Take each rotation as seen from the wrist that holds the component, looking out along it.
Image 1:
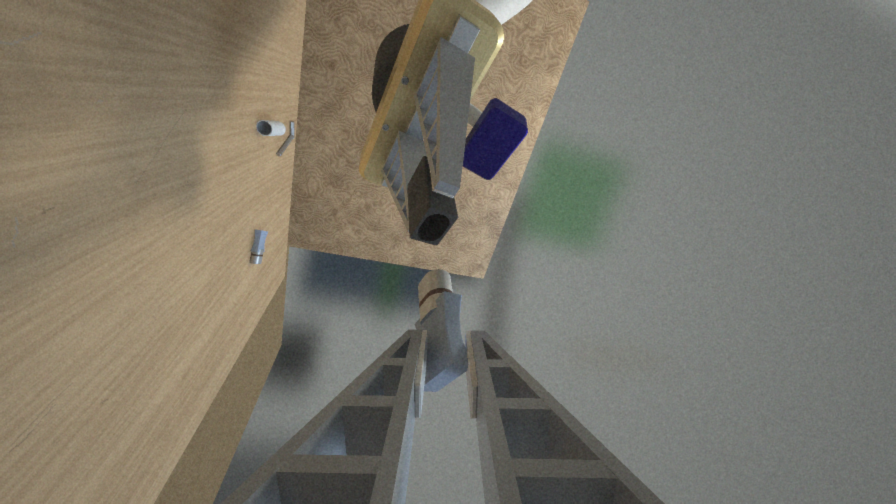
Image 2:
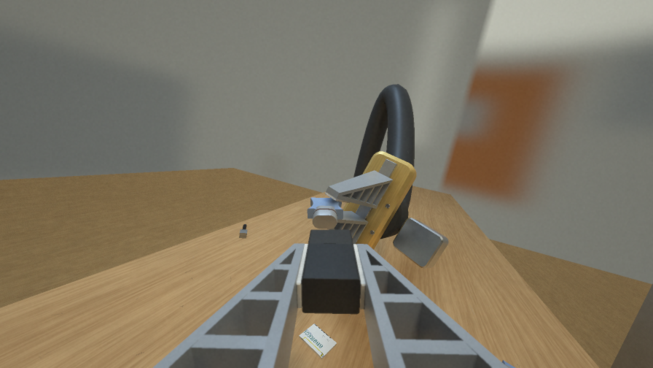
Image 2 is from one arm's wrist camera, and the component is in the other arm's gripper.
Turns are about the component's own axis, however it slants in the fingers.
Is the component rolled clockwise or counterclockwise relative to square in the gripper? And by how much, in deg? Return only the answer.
Clockwise, 28°
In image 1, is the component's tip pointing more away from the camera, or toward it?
Away
